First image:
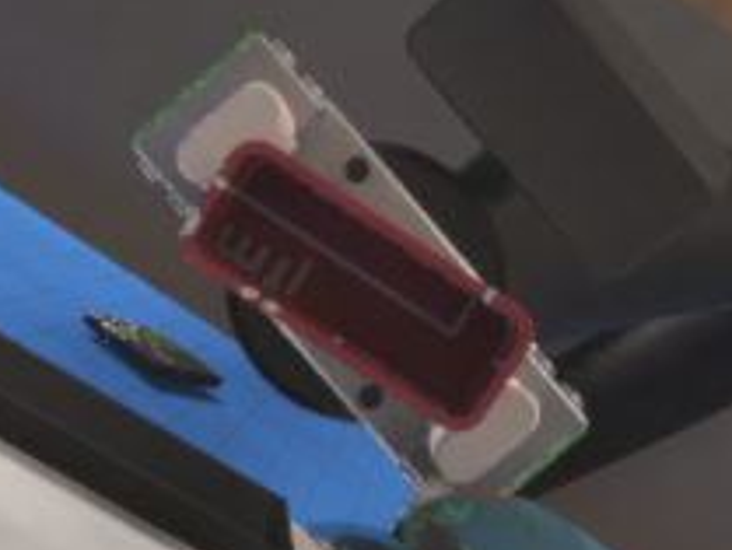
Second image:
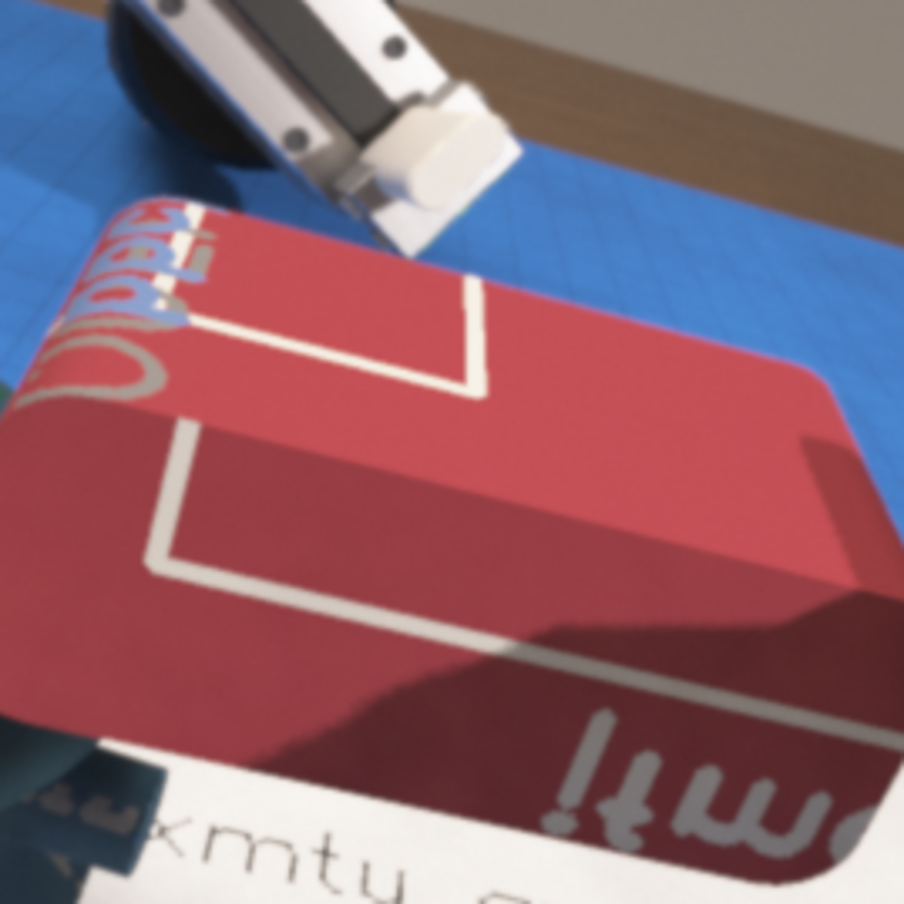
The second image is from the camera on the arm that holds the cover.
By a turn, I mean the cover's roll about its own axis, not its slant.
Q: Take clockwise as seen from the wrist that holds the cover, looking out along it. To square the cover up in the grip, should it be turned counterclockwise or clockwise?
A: Counterclockwise
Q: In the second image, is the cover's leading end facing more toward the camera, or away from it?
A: Away
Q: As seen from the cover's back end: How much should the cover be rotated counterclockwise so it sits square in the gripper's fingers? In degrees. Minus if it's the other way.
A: 16
